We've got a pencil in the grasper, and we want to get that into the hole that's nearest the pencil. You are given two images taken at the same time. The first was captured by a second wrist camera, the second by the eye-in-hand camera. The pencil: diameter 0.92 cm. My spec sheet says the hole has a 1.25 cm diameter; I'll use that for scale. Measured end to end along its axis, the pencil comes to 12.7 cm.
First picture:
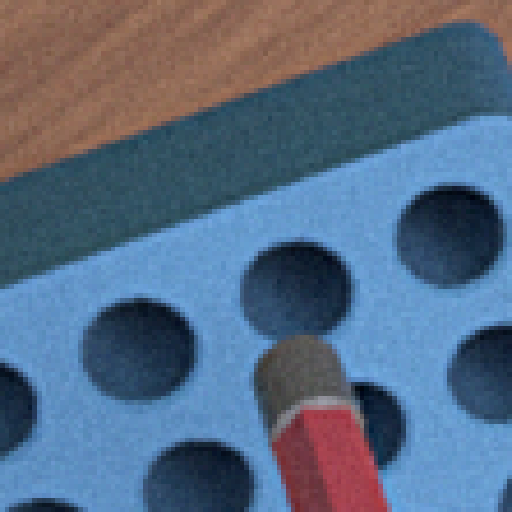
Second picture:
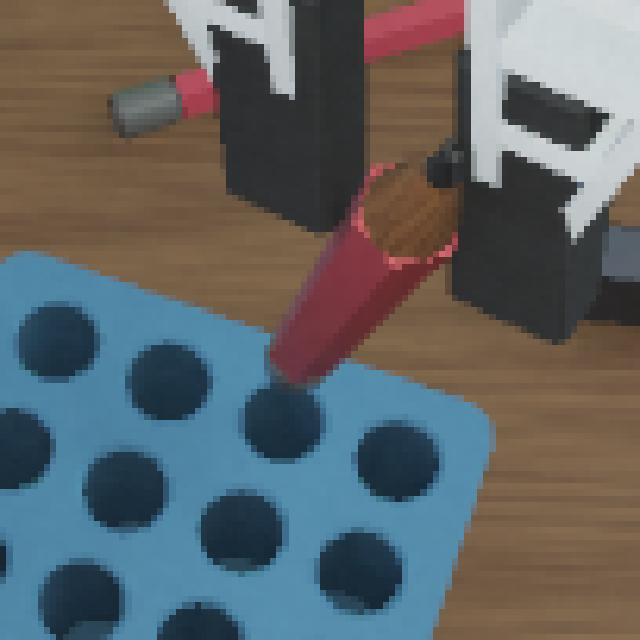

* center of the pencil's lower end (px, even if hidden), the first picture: (295, 369)
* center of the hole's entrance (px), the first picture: (296, 295)
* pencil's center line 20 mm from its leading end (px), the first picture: (334, 489)
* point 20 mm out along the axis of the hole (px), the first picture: (295, 370)
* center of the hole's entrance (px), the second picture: (282, 419)
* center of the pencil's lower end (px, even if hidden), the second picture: (294, 361)
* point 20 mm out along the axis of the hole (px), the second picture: (289, 372)
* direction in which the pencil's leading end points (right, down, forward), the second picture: [-0.15, 0.18, 0.97]
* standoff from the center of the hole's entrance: 22 mm
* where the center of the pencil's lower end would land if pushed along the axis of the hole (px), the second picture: (286, 414)
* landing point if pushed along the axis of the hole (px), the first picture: (296, 286)
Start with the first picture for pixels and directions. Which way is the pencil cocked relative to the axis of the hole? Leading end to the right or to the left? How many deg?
left, 11°
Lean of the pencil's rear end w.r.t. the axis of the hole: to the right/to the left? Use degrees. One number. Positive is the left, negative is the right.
-11
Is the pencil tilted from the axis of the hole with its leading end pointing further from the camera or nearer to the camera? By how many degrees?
nearer, 10°
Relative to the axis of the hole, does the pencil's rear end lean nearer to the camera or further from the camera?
further
